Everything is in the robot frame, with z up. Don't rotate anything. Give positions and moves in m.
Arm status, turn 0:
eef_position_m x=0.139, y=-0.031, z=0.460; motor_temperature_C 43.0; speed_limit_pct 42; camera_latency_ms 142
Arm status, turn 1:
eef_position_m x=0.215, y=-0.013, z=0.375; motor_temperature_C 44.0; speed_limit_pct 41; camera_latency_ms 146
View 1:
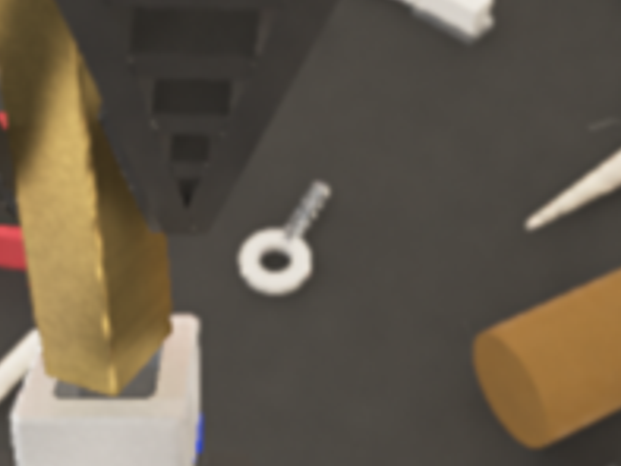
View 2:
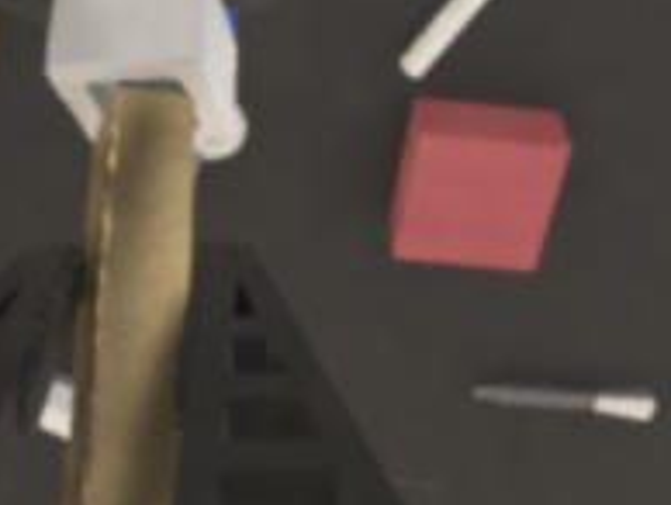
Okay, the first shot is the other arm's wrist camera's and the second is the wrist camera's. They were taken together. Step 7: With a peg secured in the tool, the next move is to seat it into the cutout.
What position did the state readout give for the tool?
x=0.215, y=-0.013, z=0.375
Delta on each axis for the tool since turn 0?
x=0.076, y=0.018, z=-0.085
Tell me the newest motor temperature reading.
44.0 C
